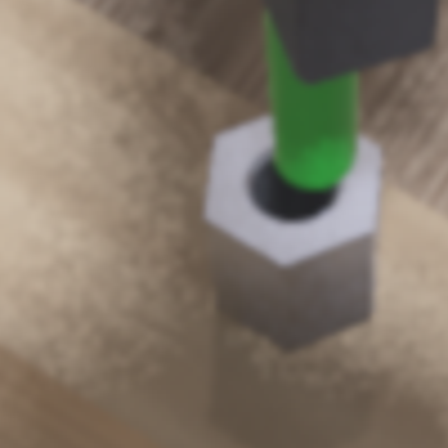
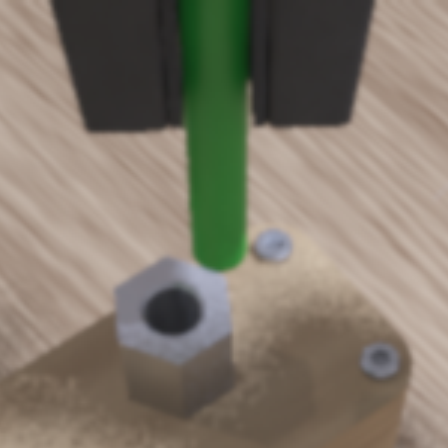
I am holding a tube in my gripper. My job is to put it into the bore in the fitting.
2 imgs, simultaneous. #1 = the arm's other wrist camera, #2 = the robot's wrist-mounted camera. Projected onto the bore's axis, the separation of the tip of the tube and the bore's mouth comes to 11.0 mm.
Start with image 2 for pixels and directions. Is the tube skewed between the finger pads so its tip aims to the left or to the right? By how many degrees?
1° left
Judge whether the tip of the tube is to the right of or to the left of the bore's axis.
right
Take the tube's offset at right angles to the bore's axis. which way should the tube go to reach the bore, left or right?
left
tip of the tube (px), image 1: [315, 152]
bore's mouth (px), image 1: [293, 182]
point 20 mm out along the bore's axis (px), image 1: [284, 6]
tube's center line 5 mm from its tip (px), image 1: [314, 108]
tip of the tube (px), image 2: [219, 249]
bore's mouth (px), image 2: [172, 309]
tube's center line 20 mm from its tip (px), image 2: [216, 117]
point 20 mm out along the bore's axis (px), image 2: [161, 196]
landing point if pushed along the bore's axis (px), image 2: [221, 307]
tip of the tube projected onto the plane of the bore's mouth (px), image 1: [318, 240]
